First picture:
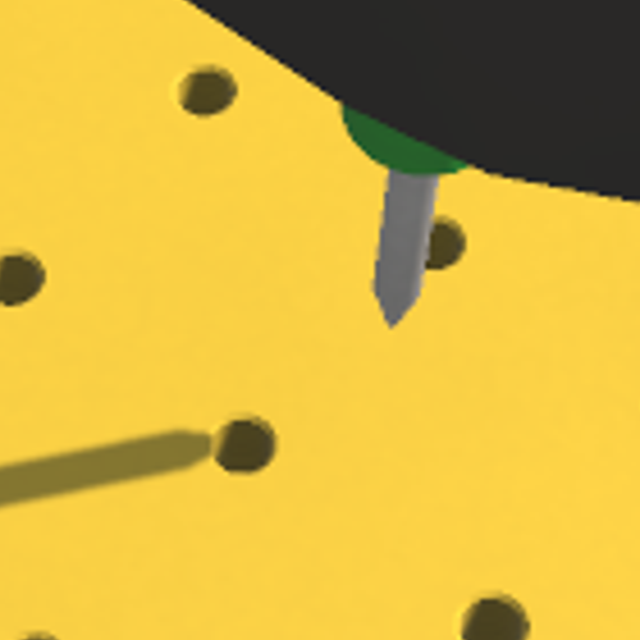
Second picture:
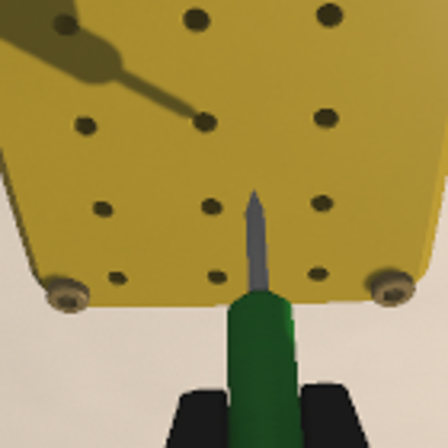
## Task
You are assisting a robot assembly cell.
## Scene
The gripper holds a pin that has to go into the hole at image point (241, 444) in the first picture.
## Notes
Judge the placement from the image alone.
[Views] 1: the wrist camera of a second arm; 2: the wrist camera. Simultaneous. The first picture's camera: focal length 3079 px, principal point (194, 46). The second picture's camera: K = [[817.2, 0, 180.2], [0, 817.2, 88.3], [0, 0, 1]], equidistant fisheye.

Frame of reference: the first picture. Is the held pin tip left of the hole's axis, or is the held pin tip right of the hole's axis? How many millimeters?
Right, 7 mm
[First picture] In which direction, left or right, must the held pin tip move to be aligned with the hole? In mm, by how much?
Left, 7 mm
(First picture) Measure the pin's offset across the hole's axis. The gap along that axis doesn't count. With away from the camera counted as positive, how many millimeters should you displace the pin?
-2 mm
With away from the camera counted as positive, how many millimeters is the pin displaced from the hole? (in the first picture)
2 mm
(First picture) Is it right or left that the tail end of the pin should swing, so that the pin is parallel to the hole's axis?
Left
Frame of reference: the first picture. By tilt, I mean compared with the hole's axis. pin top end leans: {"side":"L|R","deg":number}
{"side":"R","deg":3}
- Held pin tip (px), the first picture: (391, 325)
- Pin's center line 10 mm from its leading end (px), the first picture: (410, 196)
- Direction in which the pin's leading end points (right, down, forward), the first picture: [-0.02, 0.59, 0.80]
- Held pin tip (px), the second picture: (253, 190)
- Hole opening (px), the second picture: (203, 123)
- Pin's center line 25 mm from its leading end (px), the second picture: (263, 389)
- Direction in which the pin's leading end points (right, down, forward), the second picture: [0.02, -0.64, 0.77]
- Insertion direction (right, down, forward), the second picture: [0.05, -0.61, 0.79]
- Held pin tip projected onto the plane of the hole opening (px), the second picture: (252, 147)
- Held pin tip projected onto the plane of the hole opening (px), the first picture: (387, 410)
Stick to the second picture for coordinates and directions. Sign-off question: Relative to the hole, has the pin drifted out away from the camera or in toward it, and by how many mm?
Out away from the camera, 4 mm
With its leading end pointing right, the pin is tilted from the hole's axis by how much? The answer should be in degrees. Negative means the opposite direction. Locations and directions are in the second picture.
-1
